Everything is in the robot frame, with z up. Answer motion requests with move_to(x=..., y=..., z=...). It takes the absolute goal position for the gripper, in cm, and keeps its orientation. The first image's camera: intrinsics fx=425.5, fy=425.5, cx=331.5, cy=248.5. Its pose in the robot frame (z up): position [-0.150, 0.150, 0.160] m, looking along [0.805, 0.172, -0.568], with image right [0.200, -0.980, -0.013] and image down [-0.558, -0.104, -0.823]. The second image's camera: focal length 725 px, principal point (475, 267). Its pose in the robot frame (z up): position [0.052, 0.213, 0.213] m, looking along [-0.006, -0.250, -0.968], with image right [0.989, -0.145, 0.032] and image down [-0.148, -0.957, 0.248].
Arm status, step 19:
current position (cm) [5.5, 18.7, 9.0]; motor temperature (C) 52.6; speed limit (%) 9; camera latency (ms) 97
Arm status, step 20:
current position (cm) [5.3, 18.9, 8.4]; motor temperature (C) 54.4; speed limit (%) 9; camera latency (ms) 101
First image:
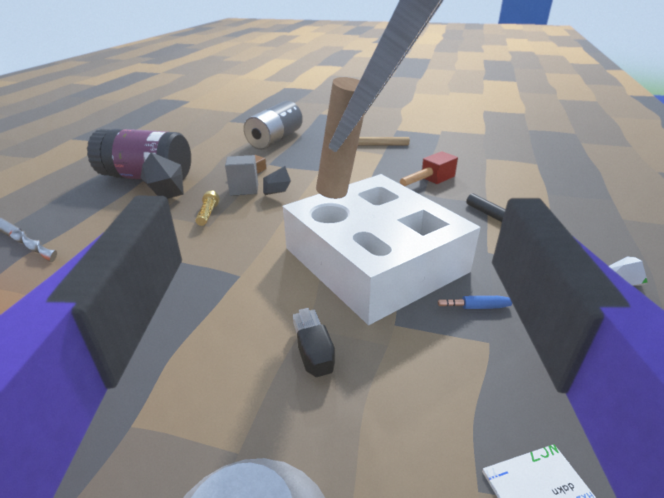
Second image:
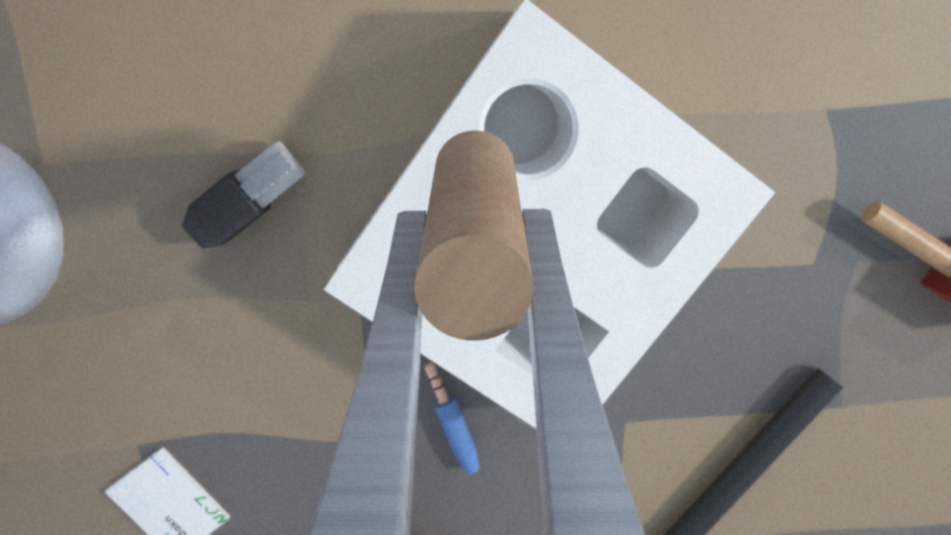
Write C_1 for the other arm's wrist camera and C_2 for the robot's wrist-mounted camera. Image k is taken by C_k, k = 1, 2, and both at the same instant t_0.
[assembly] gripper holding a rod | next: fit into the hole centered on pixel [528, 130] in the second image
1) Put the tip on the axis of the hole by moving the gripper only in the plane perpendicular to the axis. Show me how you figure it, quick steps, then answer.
Now at [5.3, 18.9, 8.4]
Move by [1.5, 0.5, 0.0]
x: 5.3 + 1.5 = 6.8
y: 18.9 + 0.5 = 19.4
z: 8.4 + 0.0 = 8.4
Answer: move_to(x=6.8, y=19.4, z=8.4)
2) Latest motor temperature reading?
54.4 C
